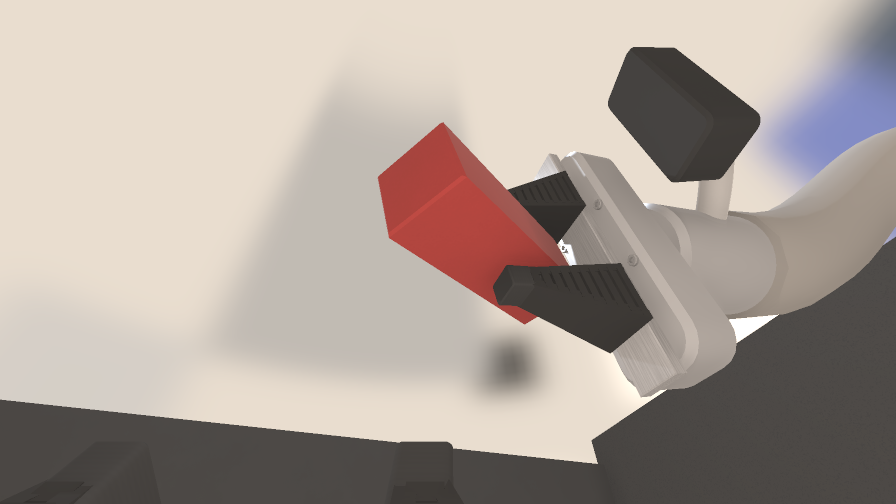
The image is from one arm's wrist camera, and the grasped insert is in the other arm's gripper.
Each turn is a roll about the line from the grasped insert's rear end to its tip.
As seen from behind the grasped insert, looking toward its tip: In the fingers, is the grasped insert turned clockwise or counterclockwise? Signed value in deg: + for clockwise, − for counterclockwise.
3
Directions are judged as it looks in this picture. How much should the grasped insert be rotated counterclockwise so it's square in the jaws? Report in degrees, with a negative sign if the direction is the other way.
-3
